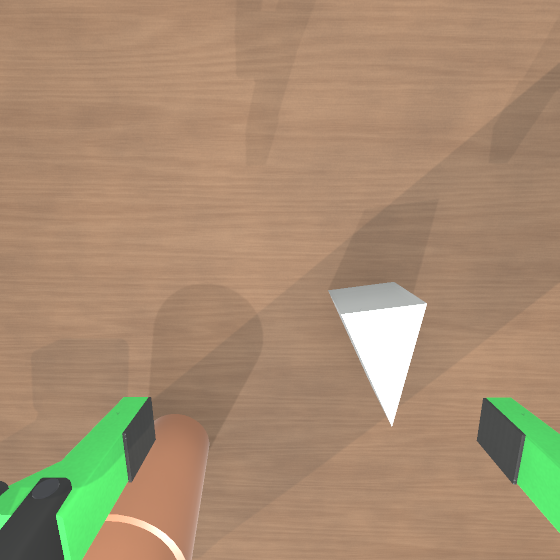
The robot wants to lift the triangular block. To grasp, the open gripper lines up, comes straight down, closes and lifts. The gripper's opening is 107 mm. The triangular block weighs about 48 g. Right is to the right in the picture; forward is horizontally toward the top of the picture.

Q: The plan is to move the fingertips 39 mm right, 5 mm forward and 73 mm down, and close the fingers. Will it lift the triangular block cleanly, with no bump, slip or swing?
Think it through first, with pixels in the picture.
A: Open fingertips: (276, 325) and (470, 325)
Their height above the table: 17 mm
Way in: clear.
The fingers overlap it by 27 mm from their tips.
Width at the pads: 31 mm
Once gripped, the pads press on it about 15° from head-on.
Weight: about 48 g
Center of mass: (373, 332), 3 mm horizontally from the middle of where it's gripped
The pads can hold that.
Answer: Yes
